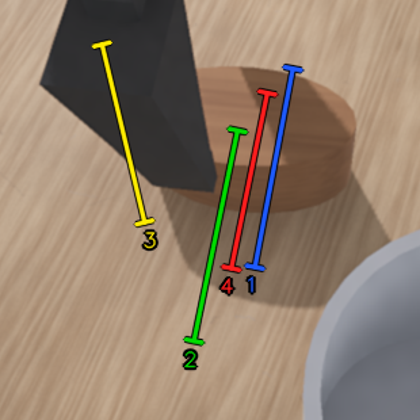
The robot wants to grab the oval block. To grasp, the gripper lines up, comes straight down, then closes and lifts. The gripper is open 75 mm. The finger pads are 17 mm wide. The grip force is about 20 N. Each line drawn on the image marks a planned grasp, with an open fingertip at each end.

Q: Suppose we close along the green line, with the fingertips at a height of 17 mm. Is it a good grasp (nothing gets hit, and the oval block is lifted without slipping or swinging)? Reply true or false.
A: false
